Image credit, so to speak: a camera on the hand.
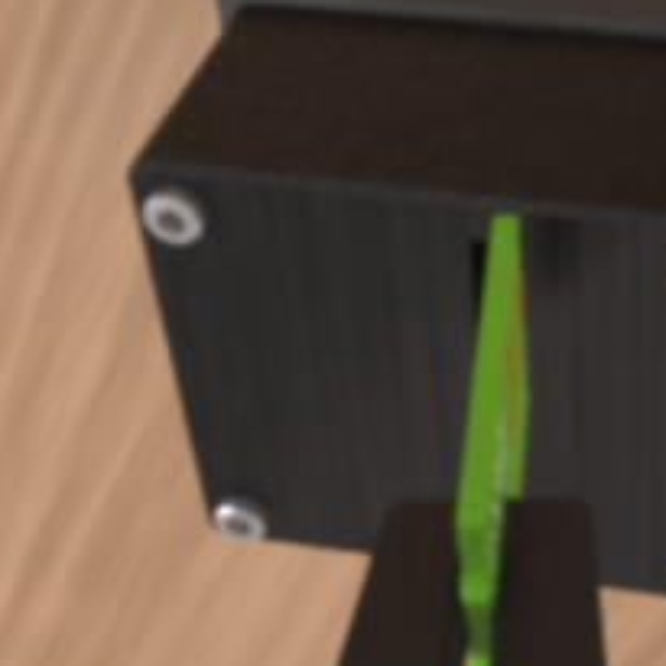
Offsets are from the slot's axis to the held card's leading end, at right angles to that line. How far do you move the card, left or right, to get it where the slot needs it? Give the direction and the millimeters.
1.4 mm left

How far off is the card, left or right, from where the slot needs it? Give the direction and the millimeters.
1.4 mm right

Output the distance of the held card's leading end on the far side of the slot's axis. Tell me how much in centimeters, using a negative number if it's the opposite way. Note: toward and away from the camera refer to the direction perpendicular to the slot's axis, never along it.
-1.22

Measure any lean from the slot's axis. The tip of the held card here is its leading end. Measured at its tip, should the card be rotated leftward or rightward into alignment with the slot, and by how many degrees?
Rightward, 8°

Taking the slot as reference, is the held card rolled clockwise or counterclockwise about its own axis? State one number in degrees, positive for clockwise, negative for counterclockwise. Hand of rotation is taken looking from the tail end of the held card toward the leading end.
0

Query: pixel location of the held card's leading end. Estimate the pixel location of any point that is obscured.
(511, 310)

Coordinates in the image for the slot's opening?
(489, 335)

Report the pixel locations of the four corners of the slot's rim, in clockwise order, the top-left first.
(467, 243), (497, 246), (509, 419), (481, 416)

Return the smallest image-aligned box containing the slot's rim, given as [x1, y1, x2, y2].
[467, 243, 509, 419]

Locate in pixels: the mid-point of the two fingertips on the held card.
(492, 513)

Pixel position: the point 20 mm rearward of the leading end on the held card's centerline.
(493, 492)

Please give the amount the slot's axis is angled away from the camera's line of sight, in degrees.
49

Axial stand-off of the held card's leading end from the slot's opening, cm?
0.70 cm
